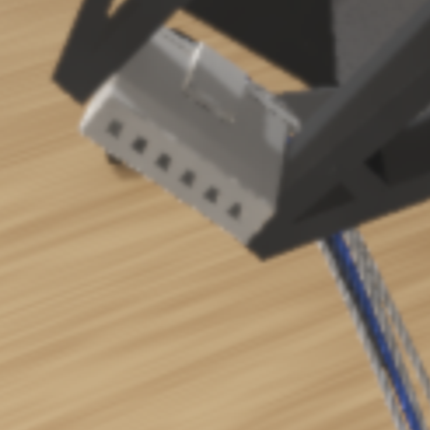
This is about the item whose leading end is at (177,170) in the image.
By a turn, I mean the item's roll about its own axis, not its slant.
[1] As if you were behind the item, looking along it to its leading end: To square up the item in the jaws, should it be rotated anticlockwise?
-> Yes
